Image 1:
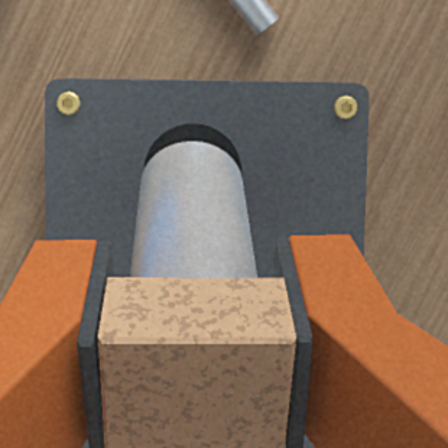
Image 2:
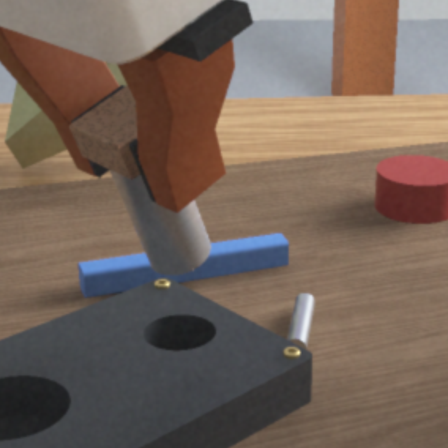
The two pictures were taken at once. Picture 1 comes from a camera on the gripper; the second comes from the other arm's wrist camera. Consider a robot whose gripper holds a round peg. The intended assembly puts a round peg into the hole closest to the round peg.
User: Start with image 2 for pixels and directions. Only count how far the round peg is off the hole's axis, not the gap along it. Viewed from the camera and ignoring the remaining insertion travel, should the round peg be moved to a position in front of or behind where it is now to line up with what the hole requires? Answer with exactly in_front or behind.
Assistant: in_front
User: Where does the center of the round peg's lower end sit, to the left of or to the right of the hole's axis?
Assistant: Right
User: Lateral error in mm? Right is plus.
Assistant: 1.3 mm
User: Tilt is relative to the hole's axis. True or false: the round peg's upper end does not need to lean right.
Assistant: false
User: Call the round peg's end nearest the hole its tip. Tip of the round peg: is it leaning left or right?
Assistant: Right.
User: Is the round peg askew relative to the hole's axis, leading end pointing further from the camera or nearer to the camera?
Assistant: Further
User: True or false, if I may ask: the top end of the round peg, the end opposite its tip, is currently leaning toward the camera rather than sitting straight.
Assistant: True
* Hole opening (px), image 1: (192, 172)
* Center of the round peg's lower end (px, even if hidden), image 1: (191, 184)
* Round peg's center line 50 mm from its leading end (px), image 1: (195, 393)
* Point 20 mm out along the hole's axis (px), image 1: (192, 188)
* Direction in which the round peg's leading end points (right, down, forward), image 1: [-0.01, -0.43, 0.90]
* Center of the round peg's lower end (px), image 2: (181, 255)
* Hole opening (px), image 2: (179, 332)
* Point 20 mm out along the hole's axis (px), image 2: (177, 275)
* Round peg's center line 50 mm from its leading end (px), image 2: (127, 121)
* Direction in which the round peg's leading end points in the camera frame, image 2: [0.17, 0.73, 0.67]
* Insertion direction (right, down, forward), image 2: [-0.05, 0.90, 0.44]
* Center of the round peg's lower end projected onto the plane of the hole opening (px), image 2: (184, 330)
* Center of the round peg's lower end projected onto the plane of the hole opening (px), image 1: (192, 165)
